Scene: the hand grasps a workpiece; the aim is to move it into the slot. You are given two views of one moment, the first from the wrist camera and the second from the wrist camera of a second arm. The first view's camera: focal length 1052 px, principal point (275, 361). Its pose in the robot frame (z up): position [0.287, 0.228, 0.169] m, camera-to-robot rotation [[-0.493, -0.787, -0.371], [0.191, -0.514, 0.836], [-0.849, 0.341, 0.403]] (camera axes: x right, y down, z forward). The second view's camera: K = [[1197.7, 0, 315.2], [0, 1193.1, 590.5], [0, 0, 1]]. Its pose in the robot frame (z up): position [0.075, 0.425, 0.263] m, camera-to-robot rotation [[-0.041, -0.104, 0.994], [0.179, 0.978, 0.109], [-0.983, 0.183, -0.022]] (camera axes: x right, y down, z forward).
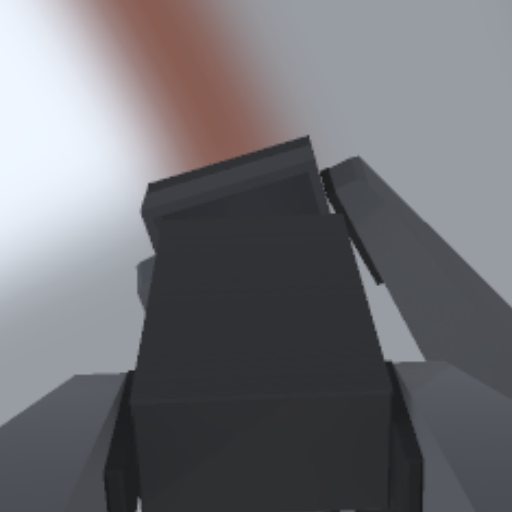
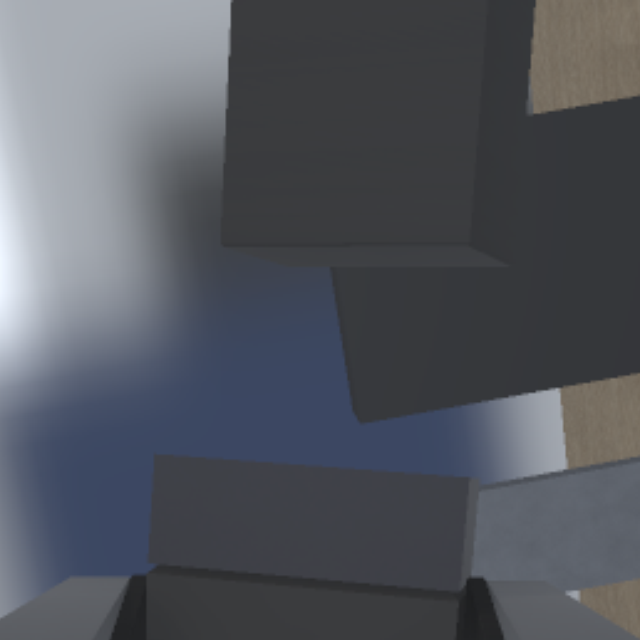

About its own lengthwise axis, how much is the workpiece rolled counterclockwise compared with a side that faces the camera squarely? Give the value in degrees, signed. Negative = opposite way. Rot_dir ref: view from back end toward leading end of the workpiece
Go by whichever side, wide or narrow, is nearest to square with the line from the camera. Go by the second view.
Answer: -23.6
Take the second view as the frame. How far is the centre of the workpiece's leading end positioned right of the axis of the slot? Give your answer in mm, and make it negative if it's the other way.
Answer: 3
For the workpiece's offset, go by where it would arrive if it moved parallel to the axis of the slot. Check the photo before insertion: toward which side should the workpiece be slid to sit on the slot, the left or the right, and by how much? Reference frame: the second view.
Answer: The left, 3 mm
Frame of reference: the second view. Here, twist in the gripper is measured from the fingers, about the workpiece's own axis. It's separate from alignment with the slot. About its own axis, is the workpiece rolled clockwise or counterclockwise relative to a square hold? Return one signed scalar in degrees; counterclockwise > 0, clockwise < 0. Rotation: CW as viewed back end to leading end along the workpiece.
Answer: 0.0
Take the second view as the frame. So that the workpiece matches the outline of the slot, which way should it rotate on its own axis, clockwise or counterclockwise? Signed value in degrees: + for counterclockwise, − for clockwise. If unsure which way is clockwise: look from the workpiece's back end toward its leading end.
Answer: 14.8
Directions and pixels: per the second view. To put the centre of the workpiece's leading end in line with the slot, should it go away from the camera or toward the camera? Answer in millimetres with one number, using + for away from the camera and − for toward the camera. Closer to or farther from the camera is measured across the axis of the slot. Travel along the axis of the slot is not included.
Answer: -2
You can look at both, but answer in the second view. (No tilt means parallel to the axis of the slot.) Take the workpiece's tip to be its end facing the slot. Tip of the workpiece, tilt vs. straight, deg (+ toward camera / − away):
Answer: -2.5°
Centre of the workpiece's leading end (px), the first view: (254, 262)
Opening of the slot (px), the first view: (243, 236)
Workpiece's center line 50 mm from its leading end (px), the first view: (260, 390)
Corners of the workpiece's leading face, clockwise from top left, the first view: (162, 219), (342, 212), (342, 303), (169, 310)
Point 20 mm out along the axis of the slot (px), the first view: (243, 268)
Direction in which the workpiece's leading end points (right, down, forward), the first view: [-0.04, -0.45, 0.89]
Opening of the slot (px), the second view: (325, 467)
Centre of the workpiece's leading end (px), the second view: (368, 256)
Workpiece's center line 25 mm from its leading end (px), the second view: (381, 50)
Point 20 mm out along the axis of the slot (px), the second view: (337, 308)
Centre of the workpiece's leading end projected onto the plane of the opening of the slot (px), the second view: (351, 469)
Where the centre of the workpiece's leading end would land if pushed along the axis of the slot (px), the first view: (252, 220)
